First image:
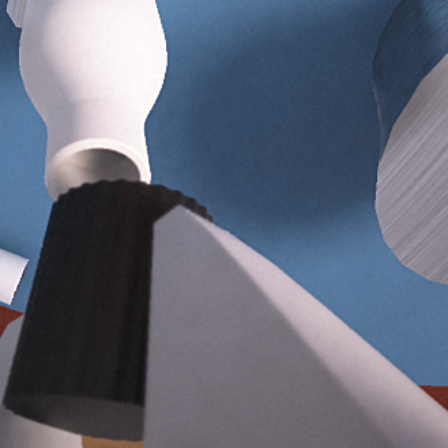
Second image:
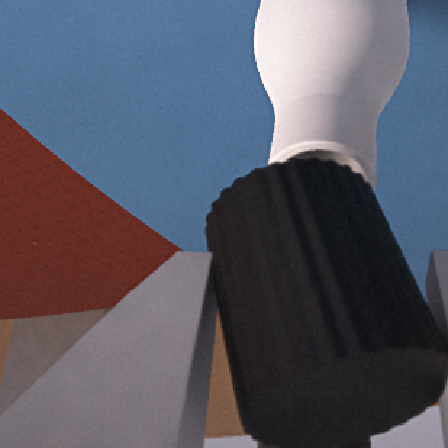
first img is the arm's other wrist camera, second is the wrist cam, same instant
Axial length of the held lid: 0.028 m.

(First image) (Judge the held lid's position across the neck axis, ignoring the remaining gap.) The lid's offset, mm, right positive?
4 mm
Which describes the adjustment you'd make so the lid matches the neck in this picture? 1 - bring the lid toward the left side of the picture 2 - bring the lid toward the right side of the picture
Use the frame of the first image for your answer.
1
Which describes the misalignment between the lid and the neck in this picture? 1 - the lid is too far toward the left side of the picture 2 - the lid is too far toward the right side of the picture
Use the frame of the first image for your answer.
2
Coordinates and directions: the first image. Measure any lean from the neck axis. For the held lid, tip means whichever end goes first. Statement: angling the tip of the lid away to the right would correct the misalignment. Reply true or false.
false
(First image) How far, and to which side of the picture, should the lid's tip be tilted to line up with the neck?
11° to the left
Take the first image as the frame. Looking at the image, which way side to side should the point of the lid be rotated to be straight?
Left
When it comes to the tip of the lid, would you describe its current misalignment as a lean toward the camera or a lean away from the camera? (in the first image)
Toward
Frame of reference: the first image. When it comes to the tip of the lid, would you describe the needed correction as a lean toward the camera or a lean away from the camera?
Away
